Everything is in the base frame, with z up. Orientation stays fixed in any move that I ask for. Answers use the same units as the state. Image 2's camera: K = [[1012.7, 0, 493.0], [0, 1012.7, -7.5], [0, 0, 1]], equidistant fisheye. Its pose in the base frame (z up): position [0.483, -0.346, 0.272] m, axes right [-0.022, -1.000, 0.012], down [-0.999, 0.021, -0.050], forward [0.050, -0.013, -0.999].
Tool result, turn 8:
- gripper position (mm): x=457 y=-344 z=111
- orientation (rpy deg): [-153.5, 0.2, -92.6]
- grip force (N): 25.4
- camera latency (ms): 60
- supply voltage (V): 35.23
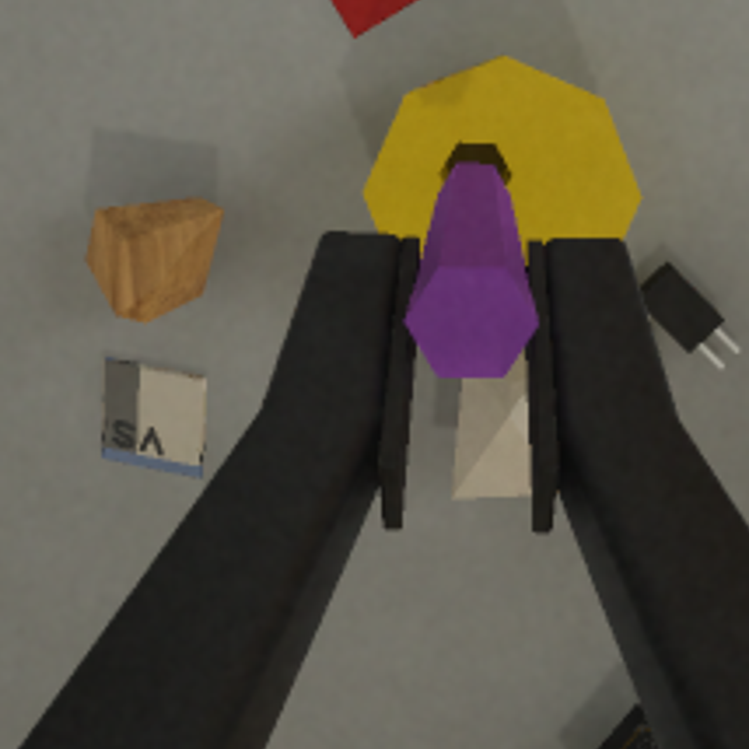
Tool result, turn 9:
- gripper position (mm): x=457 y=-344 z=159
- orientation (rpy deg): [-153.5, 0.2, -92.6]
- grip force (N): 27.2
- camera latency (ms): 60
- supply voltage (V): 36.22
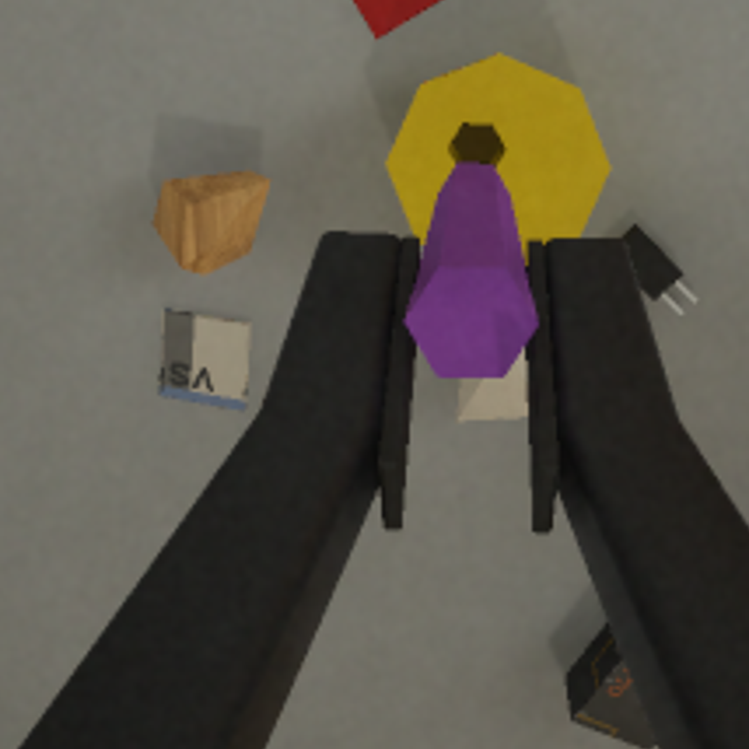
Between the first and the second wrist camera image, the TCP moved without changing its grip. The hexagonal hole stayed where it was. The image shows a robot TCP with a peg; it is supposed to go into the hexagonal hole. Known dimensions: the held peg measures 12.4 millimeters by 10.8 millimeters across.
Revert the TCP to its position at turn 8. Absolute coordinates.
x=457 y=-344 z=111

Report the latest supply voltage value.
36.22 V
